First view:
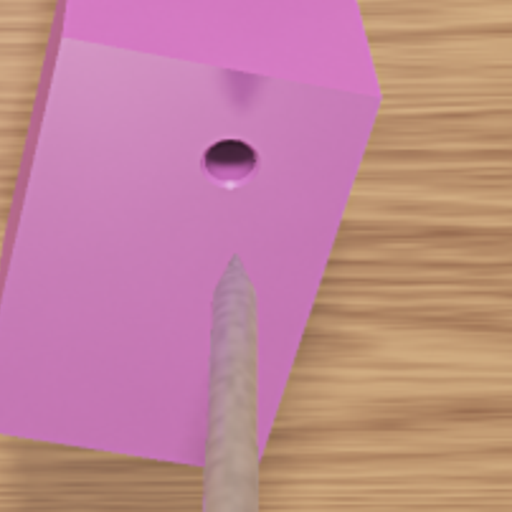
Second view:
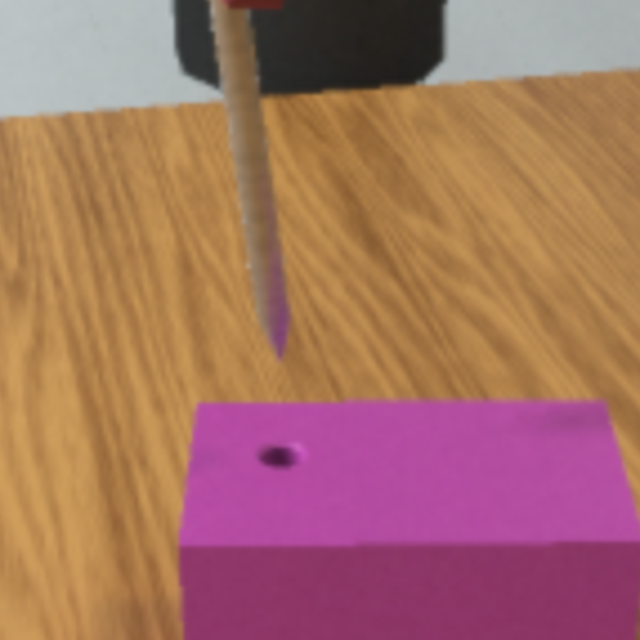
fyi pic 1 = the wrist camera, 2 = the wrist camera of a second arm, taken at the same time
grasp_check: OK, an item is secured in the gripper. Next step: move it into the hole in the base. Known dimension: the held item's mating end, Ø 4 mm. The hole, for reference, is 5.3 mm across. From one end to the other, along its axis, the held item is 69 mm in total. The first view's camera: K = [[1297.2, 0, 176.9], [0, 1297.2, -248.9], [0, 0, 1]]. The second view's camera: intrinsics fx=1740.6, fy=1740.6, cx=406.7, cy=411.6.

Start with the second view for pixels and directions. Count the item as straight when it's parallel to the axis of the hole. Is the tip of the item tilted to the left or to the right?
The tip is tilted to the right.
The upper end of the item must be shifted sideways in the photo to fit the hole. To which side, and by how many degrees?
Right, 6°
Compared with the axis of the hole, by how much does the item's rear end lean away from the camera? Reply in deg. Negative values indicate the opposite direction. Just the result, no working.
-5
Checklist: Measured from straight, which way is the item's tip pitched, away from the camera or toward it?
The tip is pitched 5° away from the camera.
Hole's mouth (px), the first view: (230, 163)
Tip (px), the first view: (235, 256)
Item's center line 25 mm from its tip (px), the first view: (231, 458)
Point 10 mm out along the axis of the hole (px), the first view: (235, 230)
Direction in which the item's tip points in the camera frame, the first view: [0.06, -0.24, 0.97]
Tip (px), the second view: (280, 358)
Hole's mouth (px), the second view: (281, 454)
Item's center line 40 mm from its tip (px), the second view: (235, 47)
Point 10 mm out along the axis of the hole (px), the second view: (279, 383)
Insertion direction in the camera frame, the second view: [-0.01, 0.87, 0.49]
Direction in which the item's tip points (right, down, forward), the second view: [0.08, 0.82, 0.57]
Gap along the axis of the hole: 13.5 mm
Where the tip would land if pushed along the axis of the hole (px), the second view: (282, 454)
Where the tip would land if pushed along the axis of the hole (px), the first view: (229, 164)
